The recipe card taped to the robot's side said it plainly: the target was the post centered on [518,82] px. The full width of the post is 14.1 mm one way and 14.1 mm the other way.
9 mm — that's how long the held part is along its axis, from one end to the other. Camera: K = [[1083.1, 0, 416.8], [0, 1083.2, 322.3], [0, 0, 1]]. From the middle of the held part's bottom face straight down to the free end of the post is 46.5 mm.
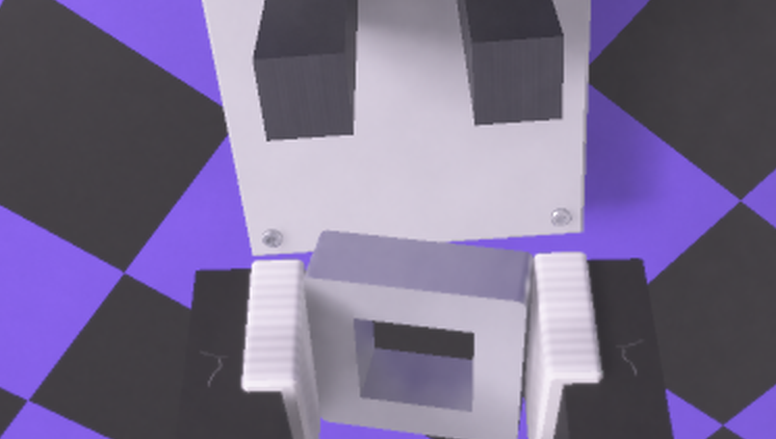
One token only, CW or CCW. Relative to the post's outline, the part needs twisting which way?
CCW
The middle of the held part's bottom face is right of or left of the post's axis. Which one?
Left
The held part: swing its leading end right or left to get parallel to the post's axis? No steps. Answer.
Left
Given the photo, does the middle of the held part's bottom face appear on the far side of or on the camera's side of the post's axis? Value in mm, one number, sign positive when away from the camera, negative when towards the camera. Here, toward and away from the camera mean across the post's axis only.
7
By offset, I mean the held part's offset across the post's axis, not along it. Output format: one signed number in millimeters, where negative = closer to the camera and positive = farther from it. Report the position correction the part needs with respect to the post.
-7
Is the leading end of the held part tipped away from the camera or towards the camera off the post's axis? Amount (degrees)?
Towards, 5°
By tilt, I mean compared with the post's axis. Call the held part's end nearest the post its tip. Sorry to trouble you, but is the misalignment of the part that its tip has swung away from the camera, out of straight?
No
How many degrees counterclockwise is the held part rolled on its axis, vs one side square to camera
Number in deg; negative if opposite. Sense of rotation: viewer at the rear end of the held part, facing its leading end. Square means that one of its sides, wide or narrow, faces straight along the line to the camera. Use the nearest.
11
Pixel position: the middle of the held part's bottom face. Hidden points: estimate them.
(427, 316)
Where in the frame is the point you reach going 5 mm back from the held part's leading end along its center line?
(420, 344)
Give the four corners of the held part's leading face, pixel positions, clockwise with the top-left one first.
(319, 227), (535, 250), (524, 395), (335, 371)
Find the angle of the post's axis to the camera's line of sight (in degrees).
27°
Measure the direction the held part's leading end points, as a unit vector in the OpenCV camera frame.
[0.18, -0.71, 0.68]
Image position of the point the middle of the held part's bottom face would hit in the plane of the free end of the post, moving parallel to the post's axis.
(417, 138)
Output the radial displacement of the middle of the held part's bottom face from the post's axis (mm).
19 mm
